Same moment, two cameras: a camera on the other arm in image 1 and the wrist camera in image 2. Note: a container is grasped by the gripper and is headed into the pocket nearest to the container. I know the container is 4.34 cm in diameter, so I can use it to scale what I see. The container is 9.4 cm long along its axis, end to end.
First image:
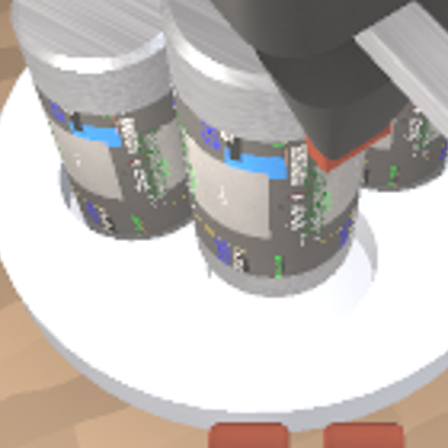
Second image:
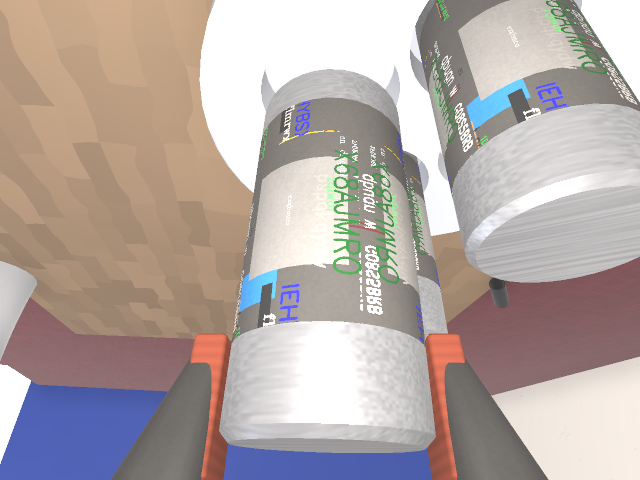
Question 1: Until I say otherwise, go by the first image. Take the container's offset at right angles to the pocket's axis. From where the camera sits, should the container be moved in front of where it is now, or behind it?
behind
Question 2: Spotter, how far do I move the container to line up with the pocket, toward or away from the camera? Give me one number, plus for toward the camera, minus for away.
-2.9 mm
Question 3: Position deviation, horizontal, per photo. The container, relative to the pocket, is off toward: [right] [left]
Left
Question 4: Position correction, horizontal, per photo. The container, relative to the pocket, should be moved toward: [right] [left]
Right
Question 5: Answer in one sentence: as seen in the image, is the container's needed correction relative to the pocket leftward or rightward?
Its needed correction is rightward.
